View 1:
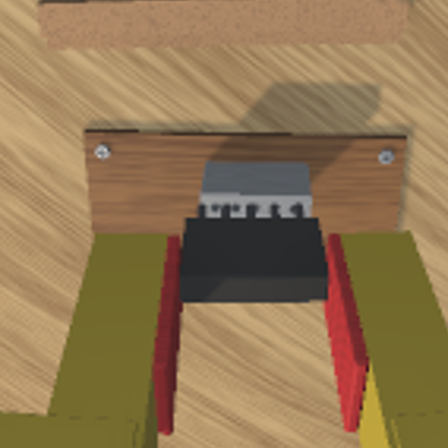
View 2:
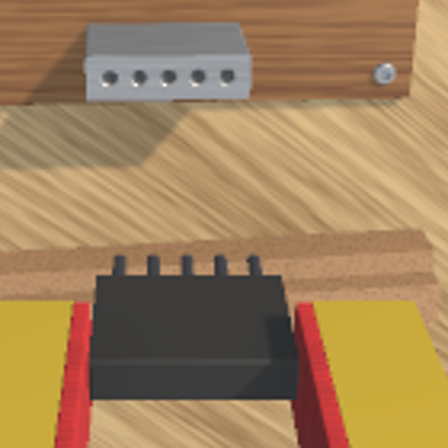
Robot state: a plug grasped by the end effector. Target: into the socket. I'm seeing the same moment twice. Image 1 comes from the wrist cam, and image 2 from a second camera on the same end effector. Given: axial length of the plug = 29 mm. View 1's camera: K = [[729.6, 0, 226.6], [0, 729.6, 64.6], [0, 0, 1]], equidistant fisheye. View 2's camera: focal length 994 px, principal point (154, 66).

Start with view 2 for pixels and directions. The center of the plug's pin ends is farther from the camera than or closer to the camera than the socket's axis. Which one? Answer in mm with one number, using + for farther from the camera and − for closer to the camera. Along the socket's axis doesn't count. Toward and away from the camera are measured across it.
18.4

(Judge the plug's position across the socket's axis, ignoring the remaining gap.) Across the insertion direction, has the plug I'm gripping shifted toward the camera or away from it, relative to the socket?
It has shifted away from the camera.
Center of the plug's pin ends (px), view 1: (250, 206)
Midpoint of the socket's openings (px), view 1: (255, 208)
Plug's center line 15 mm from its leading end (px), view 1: (252, 247)
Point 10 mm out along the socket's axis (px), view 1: (255, 230)
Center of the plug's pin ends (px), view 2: (186, 259)
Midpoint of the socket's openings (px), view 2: (168, 78)
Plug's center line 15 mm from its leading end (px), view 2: (190, 317)
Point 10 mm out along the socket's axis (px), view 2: (172, 100)
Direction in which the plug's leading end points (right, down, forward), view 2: [0.00, -0.35, 0.94]
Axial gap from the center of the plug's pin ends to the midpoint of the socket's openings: 28.9 mm
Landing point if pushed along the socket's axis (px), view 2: (174, 173)
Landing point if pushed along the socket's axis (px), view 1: (252, 145)

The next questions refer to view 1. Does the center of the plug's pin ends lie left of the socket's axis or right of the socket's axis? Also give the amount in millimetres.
1.3 mm left
